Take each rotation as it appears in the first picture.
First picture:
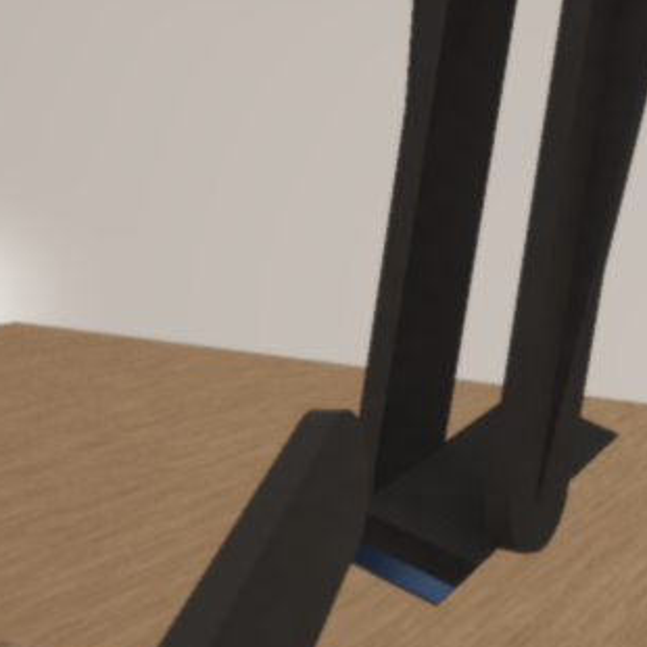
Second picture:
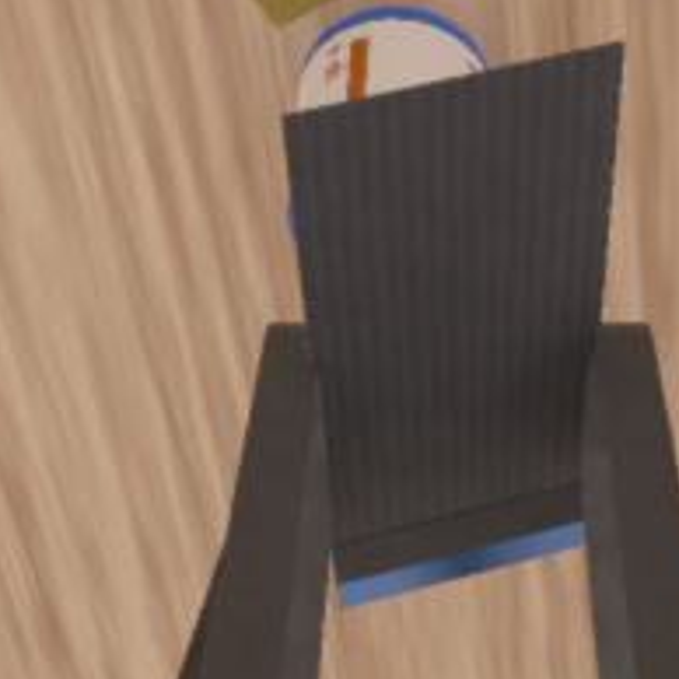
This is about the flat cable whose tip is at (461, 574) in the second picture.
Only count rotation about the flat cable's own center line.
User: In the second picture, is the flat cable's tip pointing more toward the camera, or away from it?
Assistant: Away
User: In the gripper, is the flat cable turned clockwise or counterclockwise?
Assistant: Clockwise
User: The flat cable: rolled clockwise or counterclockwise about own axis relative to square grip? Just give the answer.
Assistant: Clockwise
